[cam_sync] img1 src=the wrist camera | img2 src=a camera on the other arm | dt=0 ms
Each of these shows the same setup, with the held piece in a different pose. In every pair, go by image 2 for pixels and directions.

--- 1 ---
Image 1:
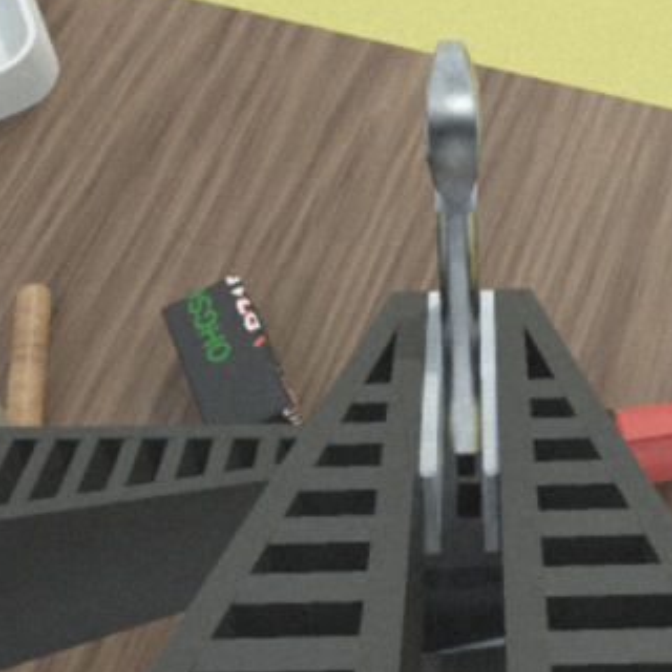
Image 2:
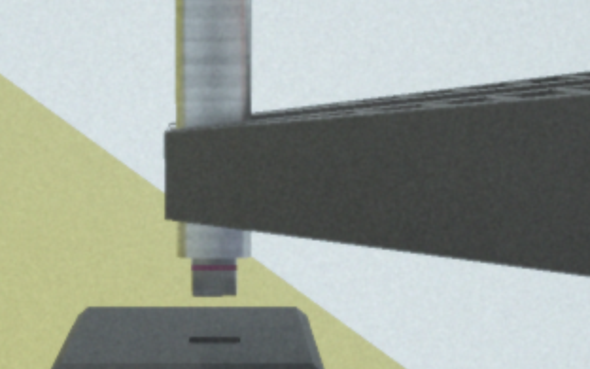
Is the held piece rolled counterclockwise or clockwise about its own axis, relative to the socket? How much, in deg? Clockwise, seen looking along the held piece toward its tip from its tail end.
0.0°
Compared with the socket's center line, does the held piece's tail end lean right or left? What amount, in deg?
0.0°
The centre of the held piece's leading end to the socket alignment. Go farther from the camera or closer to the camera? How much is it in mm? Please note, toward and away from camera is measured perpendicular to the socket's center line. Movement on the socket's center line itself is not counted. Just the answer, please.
0.0 mm
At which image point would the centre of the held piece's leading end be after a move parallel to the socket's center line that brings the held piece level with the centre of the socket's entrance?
(214, 339)
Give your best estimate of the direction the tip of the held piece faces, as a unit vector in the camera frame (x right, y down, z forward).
[0.01, 0.98, 0.18]

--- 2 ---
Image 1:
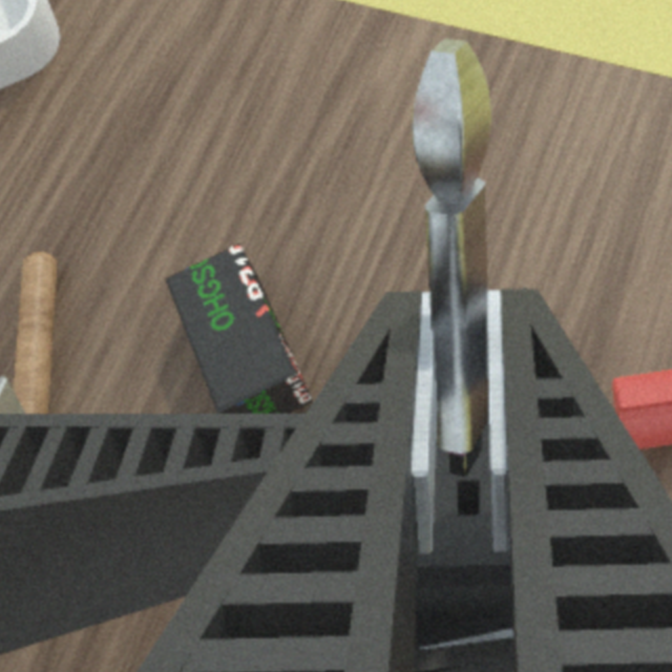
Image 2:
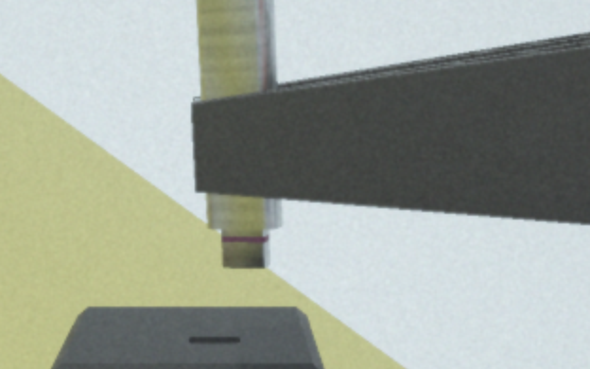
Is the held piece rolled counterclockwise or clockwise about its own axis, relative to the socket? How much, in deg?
Clockwise, 20.8°
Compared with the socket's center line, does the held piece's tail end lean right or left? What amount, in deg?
Left, 2.6°
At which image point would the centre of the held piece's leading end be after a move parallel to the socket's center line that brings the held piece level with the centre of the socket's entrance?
(246, 339)
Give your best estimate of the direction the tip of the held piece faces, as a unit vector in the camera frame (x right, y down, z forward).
[0.05, 0.98, 0.17]

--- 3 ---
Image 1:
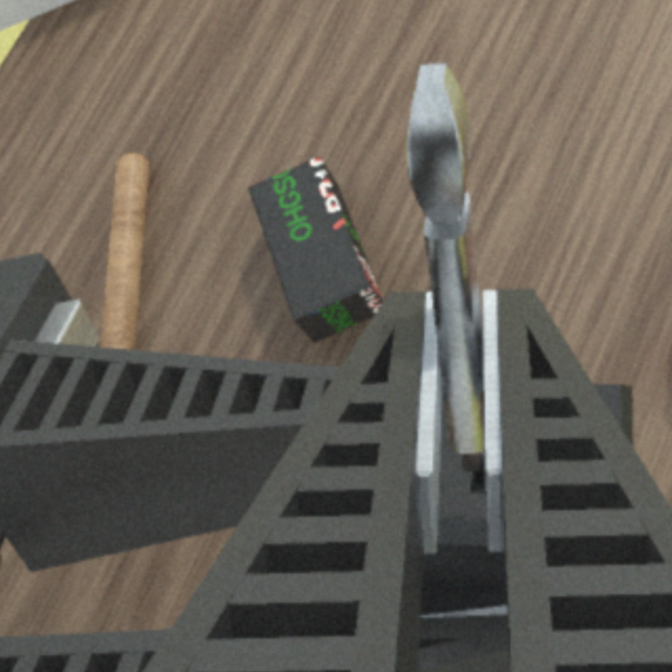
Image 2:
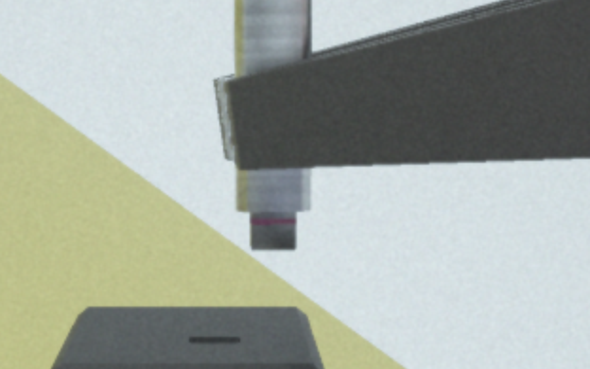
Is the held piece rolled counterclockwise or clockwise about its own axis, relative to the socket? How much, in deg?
Counterclockwise, 1.5°
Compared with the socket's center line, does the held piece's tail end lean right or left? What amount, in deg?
Left, 0.5°
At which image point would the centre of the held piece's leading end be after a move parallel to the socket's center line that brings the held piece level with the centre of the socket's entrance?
(272, 340)
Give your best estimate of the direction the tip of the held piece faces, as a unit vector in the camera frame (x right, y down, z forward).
[0.02, 0.98, 0.21]

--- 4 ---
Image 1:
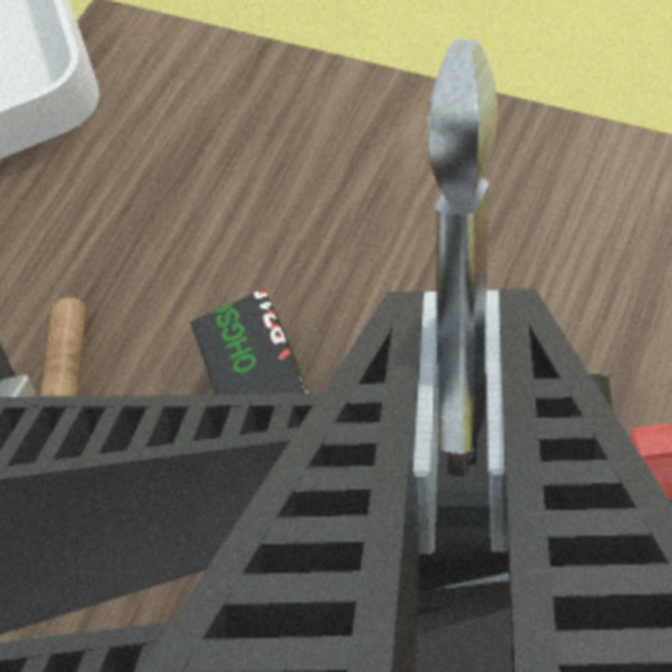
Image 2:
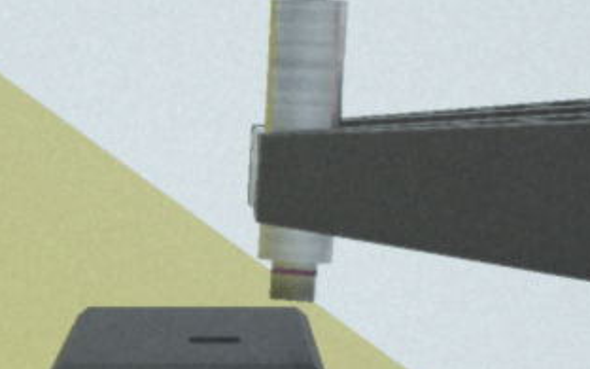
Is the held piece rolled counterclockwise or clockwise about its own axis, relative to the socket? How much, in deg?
Clockwise, 10.9°
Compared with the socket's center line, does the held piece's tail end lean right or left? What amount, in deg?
Right, 2.7°
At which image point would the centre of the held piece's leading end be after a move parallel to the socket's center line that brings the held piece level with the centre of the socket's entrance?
(292, 339)
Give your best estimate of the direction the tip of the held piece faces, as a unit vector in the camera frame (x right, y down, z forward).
[-0.04, 0.99, 0.14]
